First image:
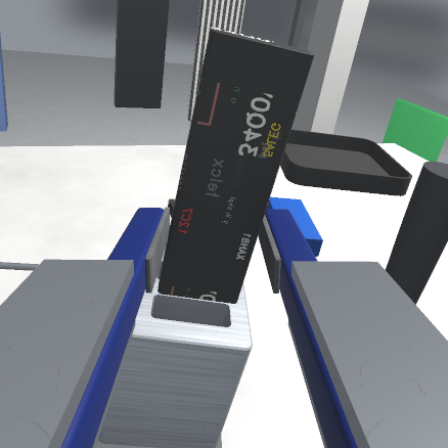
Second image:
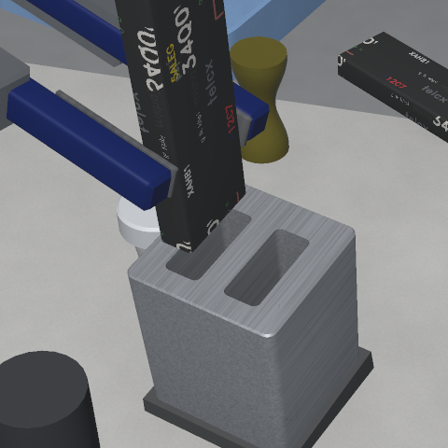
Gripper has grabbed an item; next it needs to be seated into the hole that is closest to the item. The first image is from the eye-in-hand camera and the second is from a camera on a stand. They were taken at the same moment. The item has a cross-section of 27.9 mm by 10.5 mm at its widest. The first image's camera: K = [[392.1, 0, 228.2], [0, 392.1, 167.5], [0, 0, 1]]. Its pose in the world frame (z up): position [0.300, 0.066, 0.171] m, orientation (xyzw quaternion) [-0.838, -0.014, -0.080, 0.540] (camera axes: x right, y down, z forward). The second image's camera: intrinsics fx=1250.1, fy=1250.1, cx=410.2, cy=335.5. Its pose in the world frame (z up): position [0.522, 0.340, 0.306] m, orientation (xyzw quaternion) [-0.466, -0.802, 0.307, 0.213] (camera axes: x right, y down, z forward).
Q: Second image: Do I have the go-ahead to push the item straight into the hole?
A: Yes. It's lined up and straight, so guide it straight in.

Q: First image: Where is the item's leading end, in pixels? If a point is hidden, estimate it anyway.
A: [198, 288]

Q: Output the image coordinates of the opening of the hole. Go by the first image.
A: [191, 310]

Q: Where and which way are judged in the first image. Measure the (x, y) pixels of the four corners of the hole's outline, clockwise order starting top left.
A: [153, 294], [229, 304], [231, 327], [150, 317]

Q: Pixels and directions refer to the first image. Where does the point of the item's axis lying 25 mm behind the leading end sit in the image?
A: [213, 230]

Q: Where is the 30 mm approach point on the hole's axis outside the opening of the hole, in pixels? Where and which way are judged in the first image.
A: [209, 243]

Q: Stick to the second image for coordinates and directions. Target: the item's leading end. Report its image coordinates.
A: [204, 216]

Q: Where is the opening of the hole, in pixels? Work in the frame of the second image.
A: [209, 241]

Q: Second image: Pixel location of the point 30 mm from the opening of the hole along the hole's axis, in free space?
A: [196, 163]

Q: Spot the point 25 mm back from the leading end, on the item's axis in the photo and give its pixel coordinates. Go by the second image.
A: [194, 148]

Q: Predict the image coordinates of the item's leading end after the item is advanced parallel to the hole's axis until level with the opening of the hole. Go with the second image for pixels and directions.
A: [208, 242]

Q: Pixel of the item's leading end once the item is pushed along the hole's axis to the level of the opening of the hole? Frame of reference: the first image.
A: [192, 310]
